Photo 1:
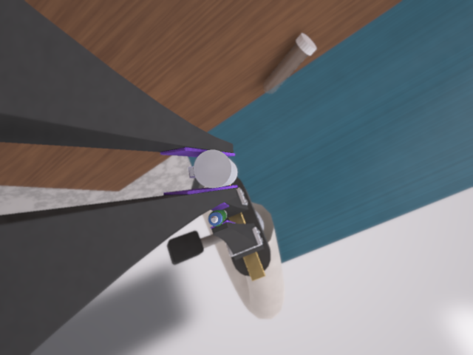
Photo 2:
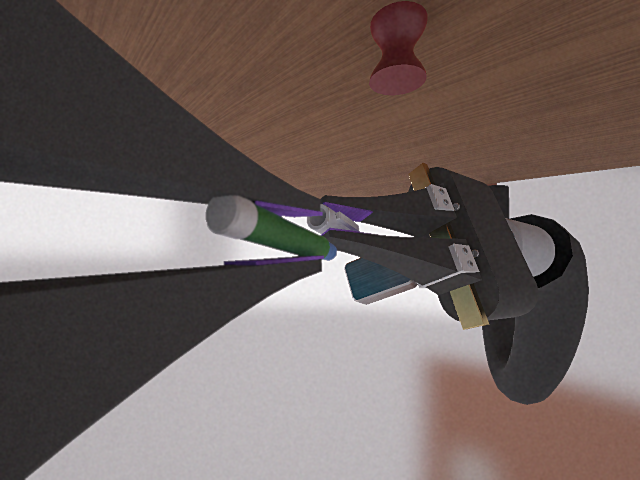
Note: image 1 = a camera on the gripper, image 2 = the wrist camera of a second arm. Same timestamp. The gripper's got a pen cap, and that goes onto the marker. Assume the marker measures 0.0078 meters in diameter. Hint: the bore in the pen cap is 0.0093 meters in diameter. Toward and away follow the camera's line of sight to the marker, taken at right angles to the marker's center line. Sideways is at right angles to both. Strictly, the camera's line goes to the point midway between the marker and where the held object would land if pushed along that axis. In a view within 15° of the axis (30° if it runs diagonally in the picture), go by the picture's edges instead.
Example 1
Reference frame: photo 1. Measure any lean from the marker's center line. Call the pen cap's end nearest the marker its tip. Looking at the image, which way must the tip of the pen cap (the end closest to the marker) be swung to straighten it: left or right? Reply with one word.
left
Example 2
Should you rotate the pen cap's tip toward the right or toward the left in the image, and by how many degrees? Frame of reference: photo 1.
Toward the left, 5°
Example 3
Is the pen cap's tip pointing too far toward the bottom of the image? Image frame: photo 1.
No
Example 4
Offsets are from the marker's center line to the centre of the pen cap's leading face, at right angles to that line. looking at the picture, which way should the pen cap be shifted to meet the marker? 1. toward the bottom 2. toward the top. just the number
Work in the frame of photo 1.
1
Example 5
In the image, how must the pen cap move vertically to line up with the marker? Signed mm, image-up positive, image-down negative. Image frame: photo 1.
-23.4 mm
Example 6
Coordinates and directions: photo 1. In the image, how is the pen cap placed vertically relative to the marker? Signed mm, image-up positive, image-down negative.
+23.4 mm
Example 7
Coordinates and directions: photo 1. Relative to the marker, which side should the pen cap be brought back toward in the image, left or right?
Left
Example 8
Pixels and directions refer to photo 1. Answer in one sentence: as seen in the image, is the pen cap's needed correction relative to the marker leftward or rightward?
Its needed correction is leftward.
